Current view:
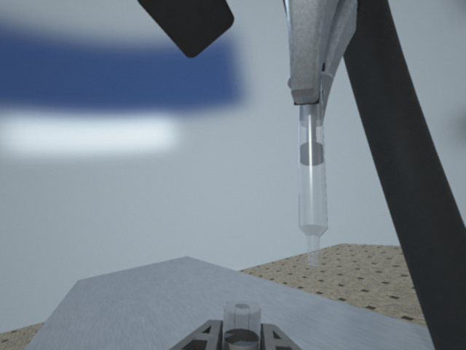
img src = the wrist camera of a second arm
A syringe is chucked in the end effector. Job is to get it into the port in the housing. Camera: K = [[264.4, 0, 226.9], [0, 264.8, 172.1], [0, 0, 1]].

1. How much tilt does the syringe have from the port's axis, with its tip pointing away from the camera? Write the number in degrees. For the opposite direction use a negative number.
-16
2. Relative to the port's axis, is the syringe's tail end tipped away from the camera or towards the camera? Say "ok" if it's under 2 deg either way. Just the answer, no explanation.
away
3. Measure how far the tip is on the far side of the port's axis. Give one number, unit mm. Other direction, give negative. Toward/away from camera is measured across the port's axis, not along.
-6
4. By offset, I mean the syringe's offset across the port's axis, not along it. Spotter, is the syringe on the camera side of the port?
Yes
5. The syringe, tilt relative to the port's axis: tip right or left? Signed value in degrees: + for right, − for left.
-1
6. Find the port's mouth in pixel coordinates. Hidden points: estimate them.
(242, 306)
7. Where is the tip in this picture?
(313, 265)
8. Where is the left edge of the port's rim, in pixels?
(235, 305)
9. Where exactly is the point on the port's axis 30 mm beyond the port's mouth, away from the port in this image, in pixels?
(245, 220)
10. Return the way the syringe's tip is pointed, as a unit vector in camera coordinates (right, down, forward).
[-0.11, 0.91, -0.39]
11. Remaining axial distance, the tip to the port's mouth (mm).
17 mm
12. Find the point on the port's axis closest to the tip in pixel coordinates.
(244, 256)
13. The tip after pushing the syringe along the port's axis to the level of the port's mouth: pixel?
(313, 321)
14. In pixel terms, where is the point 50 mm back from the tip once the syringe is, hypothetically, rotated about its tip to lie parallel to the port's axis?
(314, 116)
